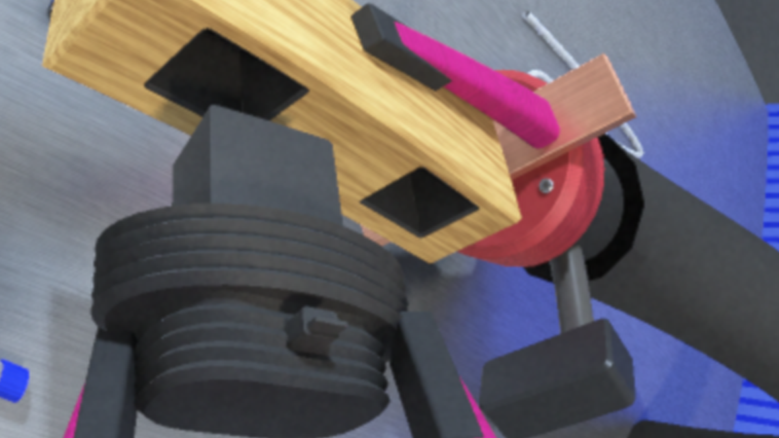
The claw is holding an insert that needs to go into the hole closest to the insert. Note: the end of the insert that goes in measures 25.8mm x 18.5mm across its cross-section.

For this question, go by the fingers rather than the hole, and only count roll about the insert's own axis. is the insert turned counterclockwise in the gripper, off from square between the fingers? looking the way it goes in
no
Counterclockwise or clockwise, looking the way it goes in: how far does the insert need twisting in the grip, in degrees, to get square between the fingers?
counterclockwise, 25.7 degrees
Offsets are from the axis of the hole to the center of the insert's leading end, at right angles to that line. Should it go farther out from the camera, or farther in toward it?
Farther in toward the camera, 3 mm.
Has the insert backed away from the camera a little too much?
Yes
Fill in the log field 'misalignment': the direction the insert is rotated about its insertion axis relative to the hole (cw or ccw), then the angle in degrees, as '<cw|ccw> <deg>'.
ccw 15.9
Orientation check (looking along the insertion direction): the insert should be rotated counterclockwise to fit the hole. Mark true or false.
False
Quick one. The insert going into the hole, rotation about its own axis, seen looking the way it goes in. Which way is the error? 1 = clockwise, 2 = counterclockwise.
2
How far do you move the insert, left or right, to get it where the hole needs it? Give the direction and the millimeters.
4 mm left
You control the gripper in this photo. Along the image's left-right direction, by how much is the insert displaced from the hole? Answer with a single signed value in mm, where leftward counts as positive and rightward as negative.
-4 mm
